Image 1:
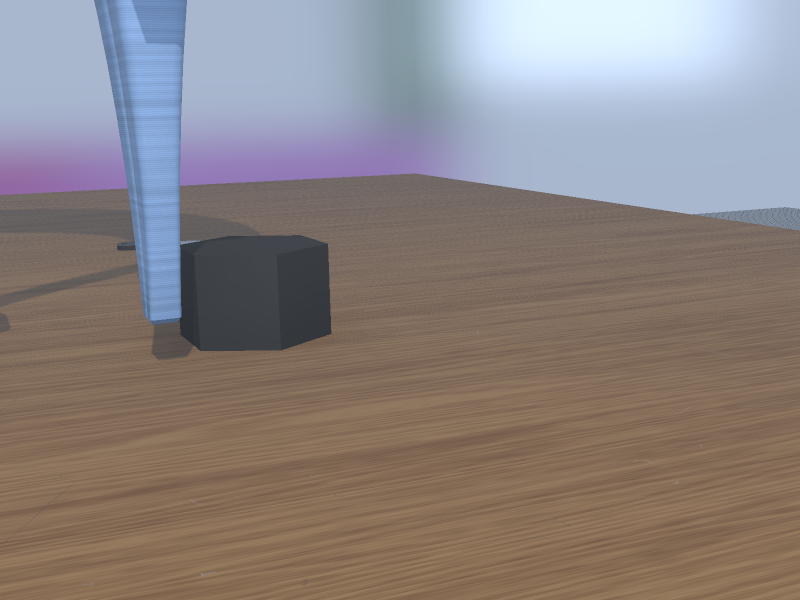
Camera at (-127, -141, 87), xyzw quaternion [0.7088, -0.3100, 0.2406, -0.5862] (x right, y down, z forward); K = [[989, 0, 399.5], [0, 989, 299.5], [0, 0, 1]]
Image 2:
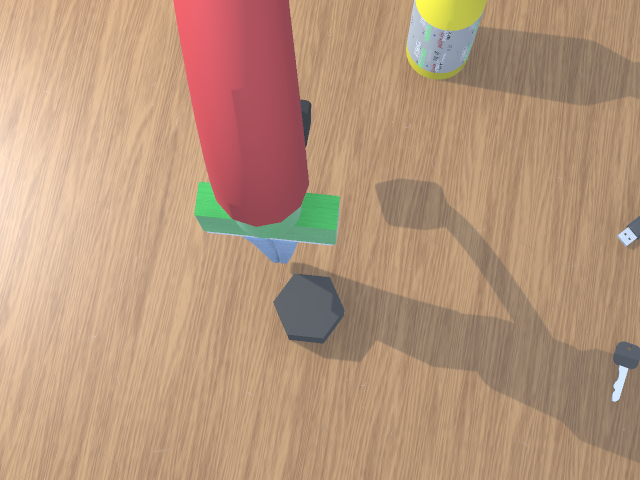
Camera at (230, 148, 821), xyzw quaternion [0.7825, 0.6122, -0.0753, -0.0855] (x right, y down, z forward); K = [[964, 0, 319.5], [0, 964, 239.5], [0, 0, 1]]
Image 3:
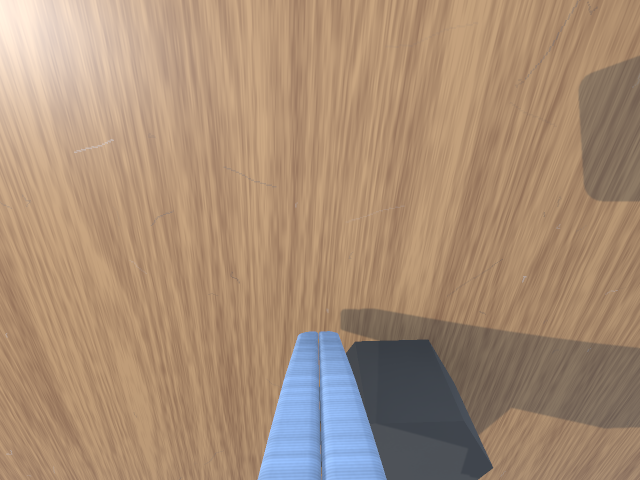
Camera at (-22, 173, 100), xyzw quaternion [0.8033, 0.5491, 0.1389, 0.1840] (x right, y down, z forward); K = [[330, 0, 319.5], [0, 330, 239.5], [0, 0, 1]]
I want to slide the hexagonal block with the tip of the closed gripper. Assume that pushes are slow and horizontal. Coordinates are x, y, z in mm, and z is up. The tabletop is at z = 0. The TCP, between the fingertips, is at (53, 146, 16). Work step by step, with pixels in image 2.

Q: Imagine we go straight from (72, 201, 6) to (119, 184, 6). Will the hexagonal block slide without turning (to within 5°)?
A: Center of mass: (309, 308)
Path: (348, 265) to (342, 322)
Looking along the push, its line passes 29 mm left of the center of mass.
Pushing on the left turns it clockwise.
Answer: No
